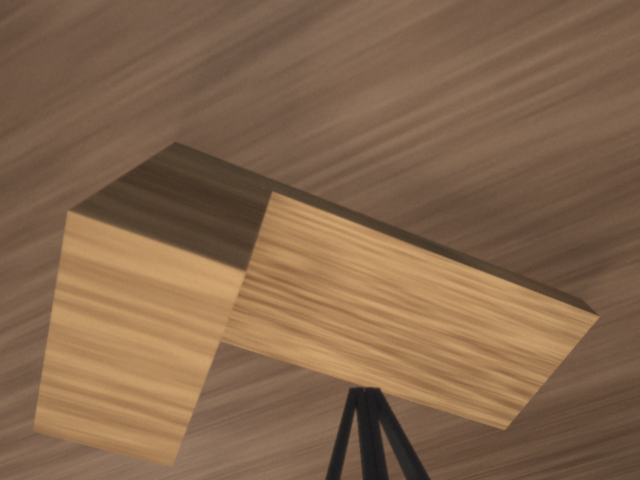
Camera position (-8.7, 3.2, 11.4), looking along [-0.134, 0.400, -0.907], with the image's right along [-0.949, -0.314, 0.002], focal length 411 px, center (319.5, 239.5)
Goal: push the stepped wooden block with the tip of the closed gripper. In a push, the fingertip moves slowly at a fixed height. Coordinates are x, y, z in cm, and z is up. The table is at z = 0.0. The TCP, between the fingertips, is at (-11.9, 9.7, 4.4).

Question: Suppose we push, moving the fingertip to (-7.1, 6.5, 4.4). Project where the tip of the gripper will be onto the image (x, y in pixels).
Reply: (180, 207)

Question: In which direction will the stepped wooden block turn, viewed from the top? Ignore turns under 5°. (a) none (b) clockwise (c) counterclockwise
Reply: c
